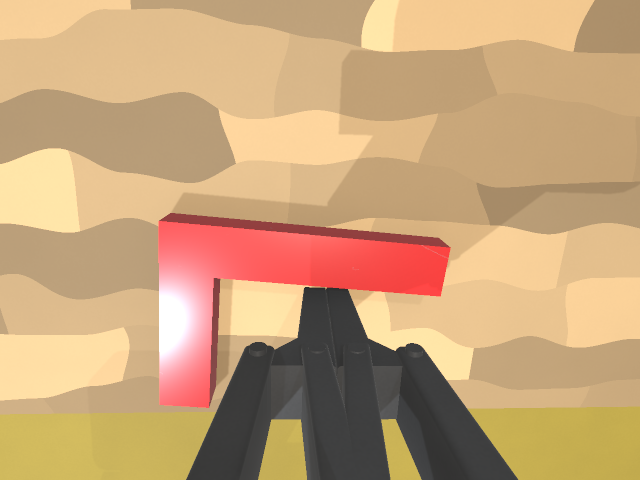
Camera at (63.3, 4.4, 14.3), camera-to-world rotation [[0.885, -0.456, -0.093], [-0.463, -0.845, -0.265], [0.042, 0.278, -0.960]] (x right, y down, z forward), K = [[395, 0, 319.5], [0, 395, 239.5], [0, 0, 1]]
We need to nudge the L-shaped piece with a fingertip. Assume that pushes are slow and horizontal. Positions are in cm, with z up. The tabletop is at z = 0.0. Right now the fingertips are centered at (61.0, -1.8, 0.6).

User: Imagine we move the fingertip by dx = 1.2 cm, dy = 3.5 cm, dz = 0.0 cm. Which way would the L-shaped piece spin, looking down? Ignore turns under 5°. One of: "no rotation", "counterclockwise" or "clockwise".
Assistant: counterclockwise

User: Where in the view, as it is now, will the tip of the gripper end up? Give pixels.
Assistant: (310, 211)

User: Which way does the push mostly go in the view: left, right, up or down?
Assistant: up

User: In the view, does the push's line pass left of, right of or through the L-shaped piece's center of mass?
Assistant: Right of it
